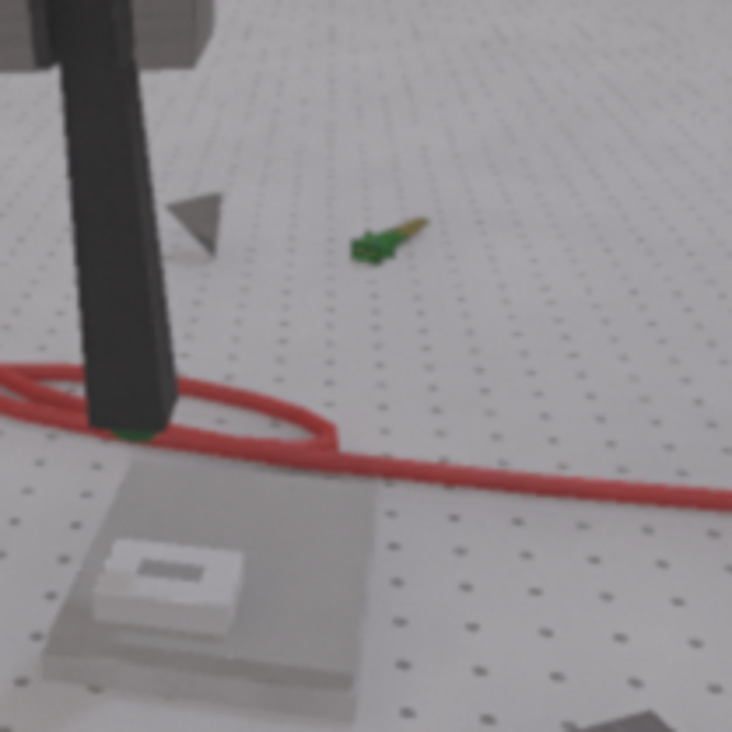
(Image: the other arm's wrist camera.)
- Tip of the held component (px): [137, 439]
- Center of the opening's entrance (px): [170, 570]
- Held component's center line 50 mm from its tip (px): [106, 146]
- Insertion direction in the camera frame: [0.00, 0.83, 0.55]
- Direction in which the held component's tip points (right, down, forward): [0.08, 0.77, 0.63]
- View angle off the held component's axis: 57°
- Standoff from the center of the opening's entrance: 23.1 mm
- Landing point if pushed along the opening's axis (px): [138, 553]
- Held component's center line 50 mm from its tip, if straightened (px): [134, 134]
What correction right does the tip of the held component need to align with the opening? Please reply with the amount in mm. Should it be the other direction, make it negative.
5.9
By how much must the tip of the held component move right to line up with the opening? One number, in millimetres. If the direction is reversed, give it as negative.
5.9
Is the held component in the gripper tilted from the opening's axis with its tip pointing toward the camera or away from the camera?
Away
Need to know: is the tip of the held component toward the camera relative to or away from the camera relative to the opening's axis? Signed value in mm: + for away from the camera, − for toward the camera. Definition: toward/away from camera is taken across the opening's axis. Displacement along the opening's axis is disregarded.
5.5
